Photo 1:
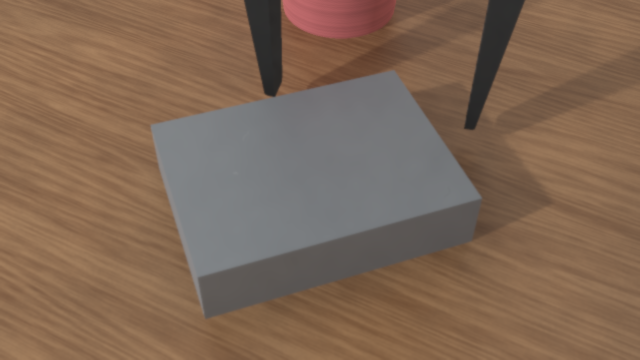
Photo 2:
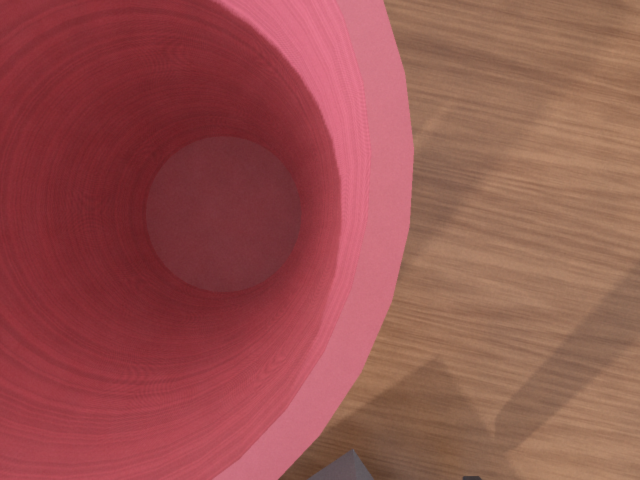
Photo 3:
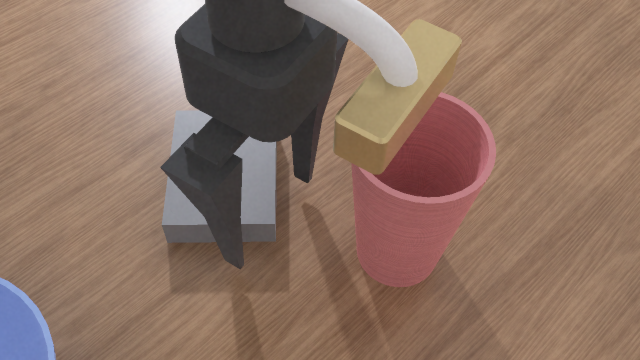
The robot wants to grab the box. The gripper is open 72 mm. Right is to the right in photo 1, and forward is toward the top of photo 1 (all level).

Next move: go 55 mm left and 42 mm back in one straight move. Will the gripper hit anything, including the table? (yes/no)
yes
